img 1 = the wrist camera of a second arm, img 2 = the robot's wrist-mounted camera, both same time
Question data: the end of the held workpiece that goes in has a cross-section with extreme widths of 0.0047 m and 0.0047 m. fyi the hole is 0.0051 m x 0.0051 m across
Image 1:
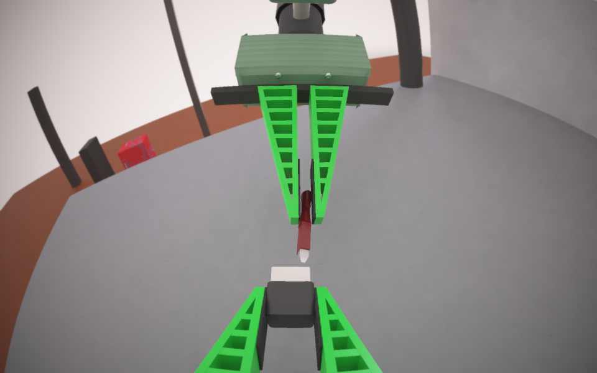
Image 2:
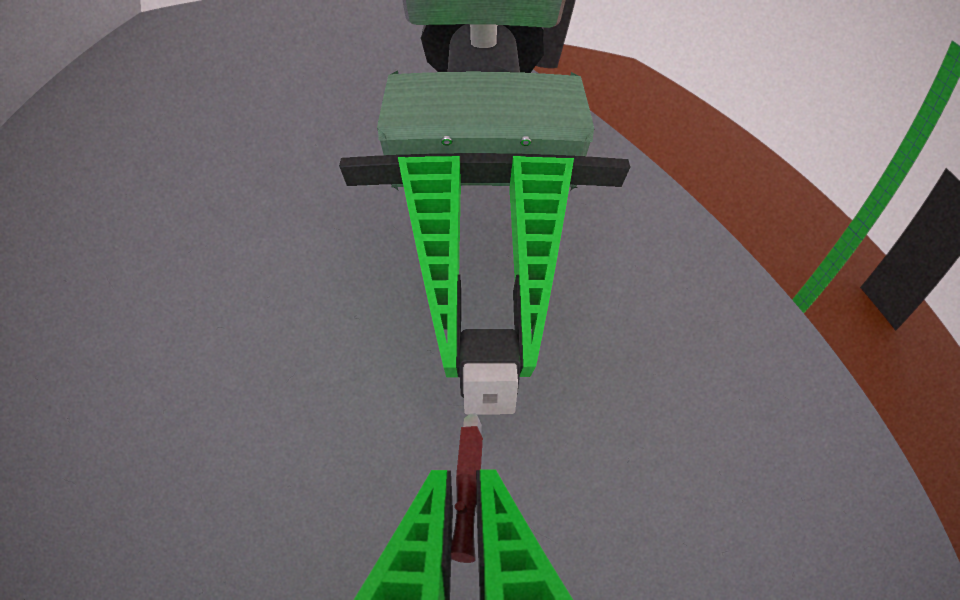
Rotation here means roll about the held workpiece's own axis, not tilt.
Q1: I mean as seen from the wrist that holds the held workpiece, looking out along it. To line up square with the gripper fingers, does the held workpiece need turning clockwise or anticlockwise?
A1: clockwise

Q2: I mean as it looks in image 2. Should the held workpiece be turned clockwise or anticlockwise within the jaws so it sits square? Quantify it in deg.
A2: clockwise, 15°

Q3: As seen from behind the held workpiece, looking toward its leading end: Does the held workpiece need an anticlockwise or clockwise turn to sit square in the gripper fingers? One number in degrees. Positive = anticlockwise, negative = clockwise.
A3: -15

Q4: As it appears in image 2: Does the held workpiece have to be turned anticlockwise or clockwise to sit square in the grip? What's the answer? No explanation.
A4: clockwise
